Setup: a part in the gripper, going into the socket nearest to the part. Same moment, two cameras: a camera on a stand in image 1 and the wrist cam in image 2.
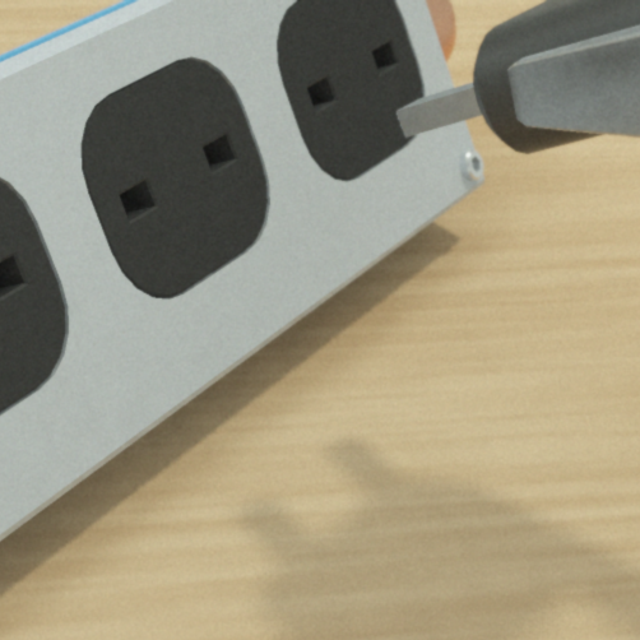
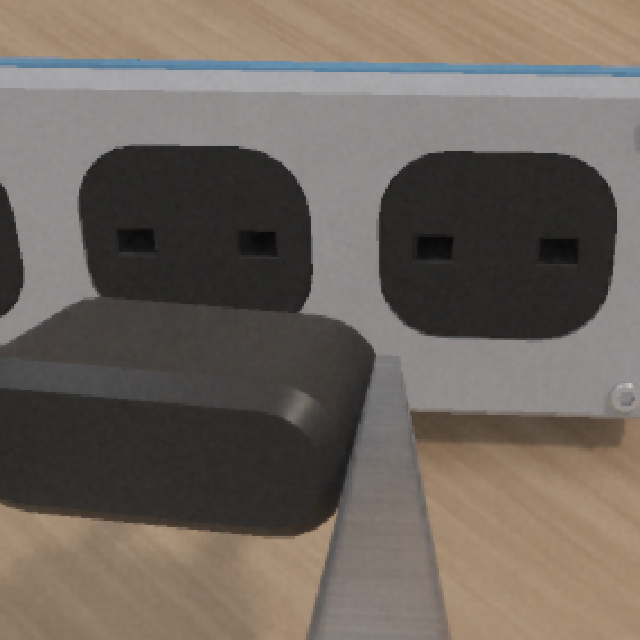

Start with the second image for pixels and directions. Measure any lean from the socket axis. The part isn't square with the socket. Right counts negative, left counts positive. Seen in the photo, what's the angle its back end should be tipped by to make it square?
-4°

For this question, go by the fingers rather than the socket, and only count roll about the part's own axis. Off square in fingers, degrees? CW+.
+2°

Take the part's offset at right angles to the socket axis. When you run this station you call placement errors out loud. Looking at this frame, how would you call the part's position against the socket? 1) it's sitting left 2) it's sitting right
2

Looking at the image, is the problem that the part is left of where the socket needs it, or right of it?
It's right of it.

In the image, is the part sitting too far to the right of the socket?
Yes

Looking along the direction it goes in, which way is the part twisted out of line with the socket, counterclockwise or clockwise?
It's twisted 2° clockwise out of line.

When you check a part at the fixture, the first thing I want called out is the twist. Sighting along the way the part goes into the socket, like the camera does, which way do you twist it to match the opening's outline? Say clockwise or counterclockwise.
counterclockwise

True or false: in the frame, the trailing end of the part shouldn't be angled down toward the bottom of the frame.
False

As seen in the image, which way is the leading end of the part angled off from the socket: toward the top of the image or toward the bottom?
bottom

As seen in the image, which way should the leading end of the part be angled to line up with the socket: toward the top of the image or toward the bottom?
top

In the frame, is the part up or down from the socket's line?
It's down from the line in the frame.

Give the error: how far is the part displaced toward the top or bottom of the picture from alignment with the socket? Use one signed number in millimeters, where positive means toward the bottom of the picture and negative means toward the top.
+2.1 mm

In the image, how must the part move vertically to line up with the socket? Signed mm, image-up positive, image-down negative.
+2.1 mm
